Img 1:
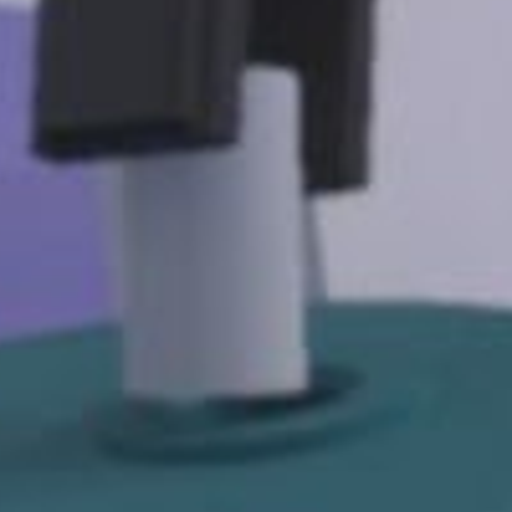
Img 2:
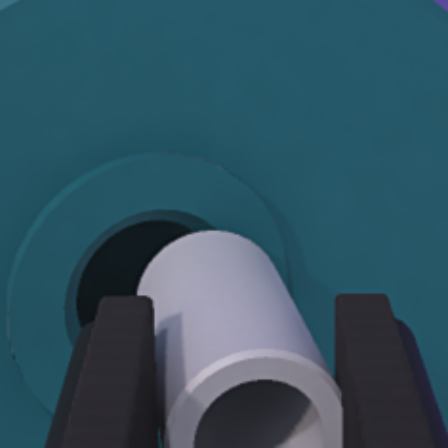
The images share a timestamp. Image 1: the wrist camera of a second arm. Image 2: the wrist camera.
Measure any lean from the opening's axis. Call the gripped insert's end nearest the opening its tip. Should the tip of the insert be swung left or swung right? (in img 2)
It should be swung left.
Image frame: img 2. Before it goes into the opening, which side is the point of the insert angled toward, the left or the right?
It's angled toward the right.
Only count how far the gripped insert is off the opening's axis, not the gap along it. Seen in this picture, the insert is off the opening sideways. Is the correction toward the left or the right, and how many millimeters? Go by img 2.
Toward the left, 6 mm
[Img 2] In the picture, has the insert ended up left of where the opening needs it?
No
